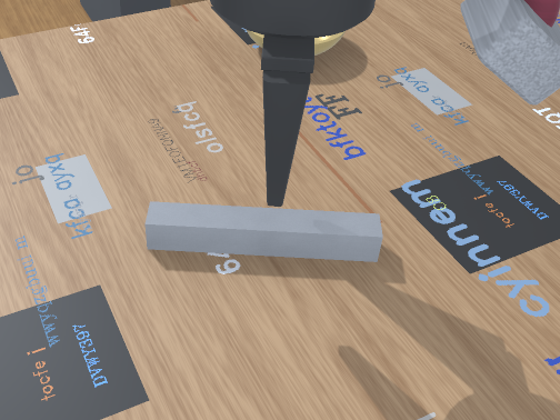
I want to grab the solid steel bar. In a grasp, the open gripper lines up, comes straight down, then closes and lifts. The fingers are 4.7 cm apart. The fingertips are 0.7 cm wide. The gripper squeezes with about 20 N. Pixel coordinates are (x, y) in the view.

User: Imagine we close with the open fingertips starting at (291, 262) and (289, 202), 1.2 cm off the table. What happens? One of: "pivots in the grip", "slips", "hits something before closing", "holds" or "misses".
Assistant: holds
